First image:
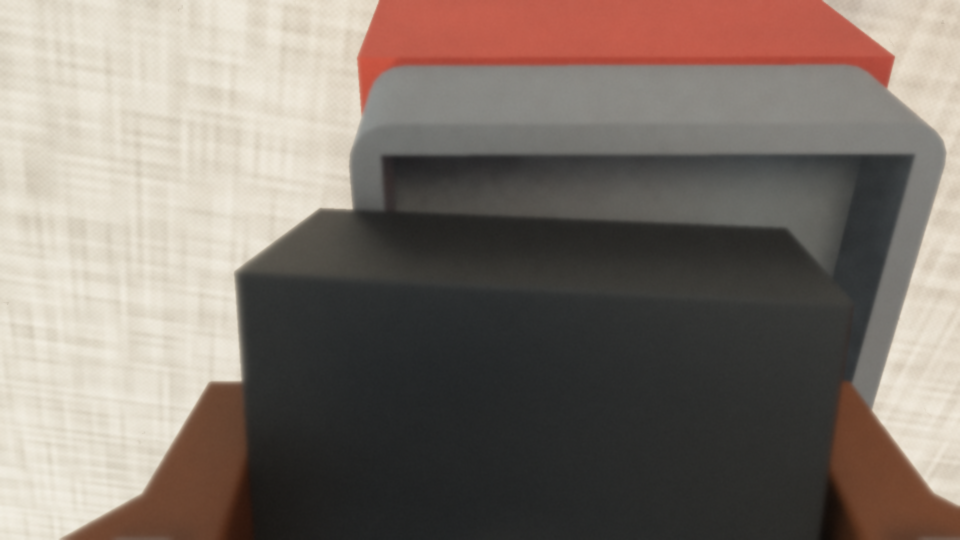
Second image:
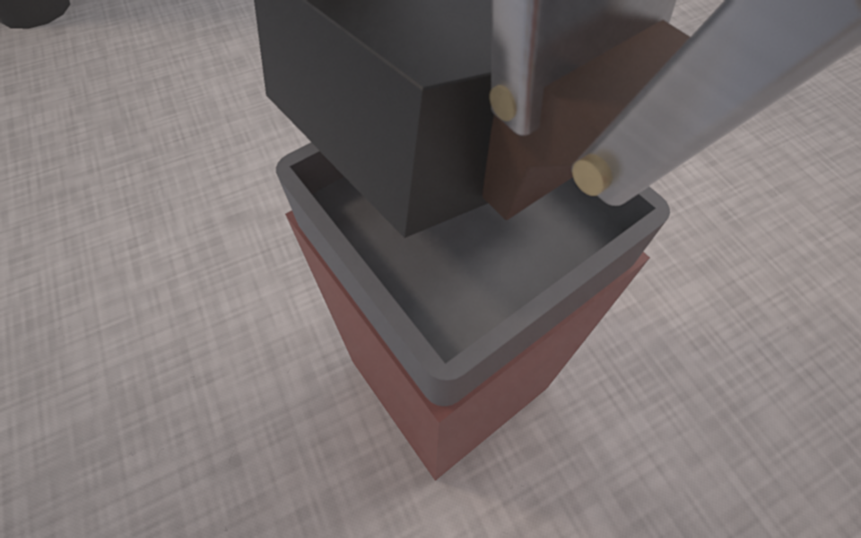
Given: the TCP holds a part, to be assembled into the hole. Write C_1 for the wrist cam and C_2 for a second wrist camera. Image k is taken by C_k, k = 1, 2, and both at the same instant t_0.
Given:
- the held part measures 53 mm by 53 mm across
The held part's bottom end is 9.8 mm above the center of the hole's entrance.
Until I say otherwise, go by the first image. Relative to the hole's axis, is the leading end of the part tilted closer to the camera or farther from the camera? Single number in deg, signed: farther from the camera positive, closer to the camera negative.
15.6
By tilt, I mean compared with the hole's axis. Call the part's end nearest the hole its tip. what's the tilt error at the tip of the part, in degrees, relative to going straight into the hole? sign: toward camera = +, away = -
-15.6°
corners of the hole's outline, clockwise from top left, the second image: (289, 166), (484, 66), (656, 208), (445, 363)
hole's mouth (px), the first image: (625, 367)
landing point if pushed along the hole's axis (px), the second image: (432, 158)
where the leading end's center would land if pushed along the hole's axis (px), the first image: (534, 377)
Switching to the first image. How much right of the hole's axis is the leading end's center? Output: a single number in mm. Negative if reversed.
-12.1
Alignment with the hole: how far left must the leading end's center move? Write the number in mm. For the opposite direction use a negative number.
-12.1
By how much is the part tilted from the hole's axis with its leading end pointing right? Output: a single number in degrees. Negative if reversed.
4.1
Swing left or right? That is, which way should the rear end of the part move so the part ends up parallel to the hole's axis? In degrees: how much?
4.1 deg right
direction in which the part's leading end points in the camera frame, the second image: [-0.14, 0.68, 0.72]
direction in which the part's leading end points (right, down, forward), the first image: [0.12, -0.28, 0.95]
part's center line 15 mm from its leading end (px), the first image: (530, 491)
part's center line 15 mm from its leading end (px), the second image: (442, 61)
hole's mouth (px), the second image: (468, 186)
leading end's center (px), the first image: (538, 427)
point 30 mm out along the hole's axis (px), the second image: (480, 78)
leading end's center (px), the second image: (432, 128)
